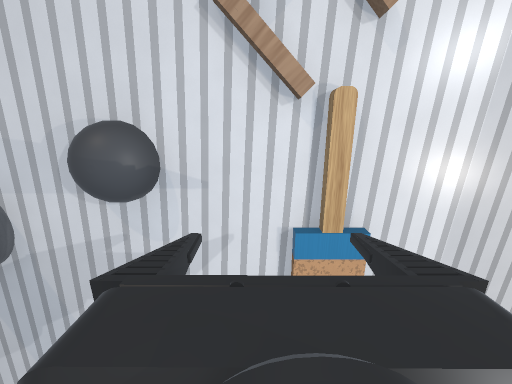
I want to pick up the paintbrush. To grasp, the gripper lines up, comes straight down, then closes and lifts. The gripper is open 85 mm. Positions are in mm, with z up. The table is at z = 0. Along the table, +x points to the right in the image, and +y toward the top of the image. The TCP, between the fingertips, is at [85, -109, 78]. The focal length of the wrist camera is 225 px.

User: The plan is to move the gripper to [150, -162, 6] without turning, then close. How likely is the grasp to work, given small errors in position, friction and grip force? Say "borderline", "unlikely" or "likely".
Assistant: borderline
